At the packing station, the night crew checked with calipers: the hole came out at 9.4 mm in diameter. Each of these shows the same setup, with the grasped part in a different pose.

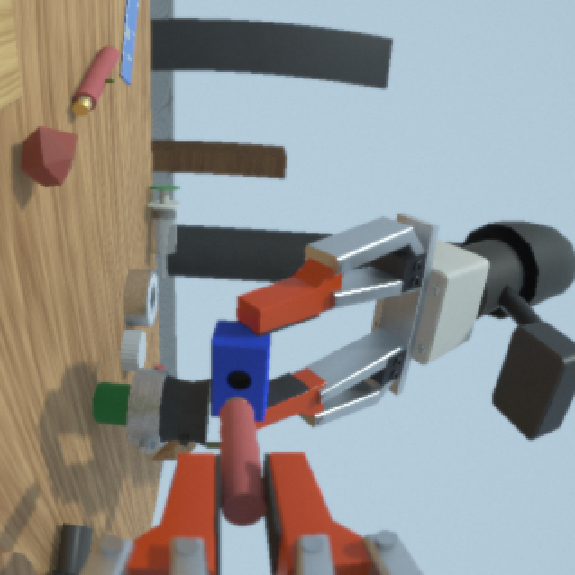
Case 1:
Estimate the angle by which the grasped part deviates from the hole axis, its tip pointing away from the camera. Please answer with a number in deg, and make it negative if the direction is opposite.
12.9
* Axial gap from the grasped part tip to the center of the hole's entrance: 12 mm

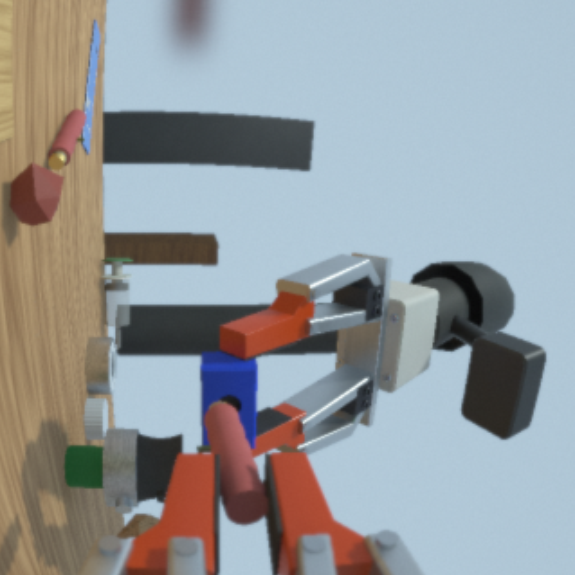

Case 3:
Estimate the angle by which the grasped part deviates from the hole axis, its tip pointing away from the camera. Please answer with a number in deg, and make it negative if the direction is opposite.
2.0
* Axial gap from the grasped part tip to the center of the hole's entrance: 10 mm
